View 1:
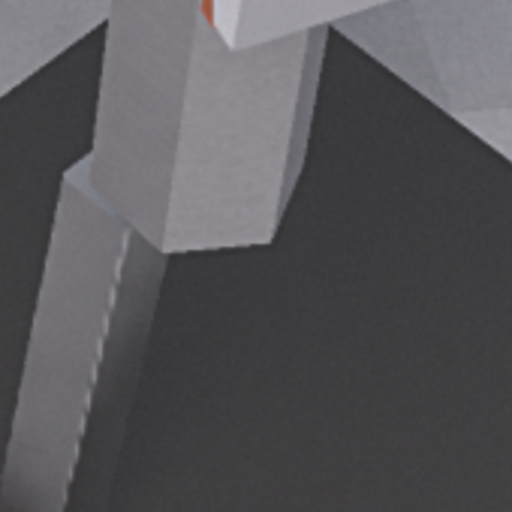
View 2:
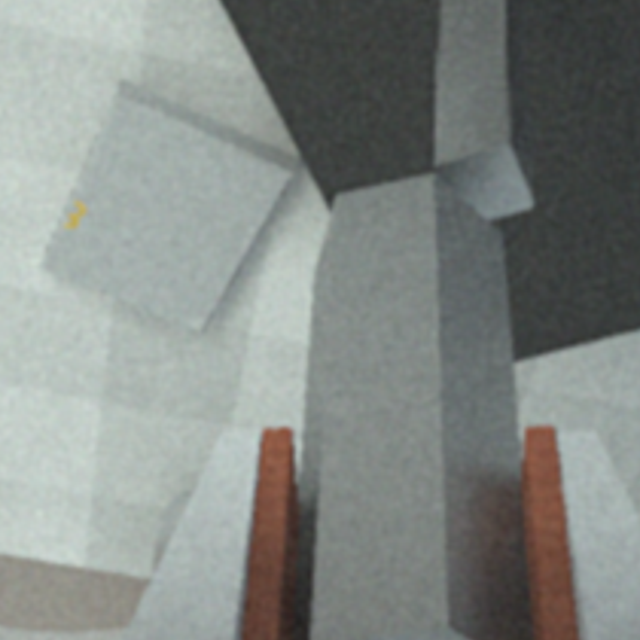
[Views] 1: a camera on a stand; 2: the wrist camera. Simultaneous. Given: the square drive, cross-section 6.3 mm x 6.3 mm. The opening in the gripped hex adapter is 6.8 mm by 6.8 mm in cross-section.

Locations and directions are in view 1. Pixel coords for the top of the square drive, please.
[125, 178]

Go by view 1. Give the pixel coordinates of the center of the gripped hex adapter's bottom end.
[195, 176]

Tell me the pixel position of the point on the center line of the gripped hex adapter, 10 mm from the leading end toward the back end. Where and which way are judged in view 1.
[210, 78]

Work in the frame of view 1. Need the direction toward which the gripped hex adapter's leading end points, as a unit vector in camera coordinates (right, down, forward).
[-0.03, 0.70, 0.71]

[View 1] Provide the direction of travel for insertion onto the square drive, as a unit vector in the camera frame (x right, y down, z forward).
[-0.09, 0.69, 0.72]

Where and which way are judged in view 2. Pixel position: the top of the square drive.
[484, 187]

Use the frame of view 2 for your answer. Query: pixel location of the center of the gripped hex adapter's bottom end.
[406, 251]

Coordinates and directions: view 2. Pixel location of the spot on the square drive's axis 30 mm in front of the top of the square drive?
[485, 465]

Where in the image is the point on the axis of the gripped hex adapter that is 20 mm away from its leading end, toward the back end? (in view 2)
[407, 430]

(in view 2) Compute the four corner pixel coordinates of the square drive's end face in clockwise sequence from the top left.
[432, 167], [509, 143], [534, 206], [459, 228]

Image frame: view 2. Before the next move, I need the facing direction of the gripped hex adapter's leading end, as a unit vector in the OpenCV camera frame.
[0.00, -0.70, 0.72]

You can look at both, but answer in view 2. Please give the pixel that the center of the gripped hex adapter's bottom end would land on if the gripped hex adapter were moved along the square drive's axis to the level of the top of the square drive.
[409, 200]

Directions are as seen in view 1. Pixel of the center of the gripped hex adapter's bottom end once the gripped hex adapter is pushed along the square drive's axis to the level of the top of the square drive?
[181, 236]

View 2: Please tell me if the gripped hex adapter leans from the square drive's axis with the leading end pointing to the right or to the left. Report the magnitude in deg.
2 degrees left

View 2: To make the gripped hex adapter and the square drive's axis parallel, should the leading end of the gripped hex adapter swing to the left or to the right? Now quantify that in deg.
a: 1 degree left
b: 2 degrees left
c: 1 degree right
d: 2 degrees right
d

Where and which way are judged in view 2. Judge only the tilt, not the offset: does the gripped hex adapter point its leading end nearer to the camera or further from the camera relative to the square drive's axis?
further

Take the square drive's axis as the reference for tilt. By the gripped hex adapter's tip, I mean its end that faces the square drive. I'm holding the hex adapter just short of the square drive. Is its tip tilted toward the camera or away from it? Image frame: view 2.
Away from the camera.

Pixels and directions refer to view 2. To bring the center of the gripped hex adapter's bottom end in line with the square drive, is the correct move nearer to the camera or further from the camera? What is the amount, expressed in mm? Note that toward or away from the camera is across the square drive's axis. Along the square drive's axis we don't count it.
1.4 mm nearer

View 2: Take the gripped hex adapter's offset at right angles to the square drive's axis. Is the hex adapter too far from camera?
Yes

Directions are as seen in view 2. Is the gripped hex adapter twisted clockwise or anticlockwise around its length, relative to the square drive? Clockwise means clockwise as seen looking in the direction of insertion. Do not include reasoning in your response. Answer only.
clockwise

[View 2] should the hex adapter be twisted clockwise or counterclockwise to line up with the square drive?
counterclockwise

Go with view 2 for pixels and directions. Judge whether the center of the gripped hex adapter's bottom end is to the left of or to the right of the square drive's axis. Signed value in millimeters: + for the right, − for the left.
-5.9
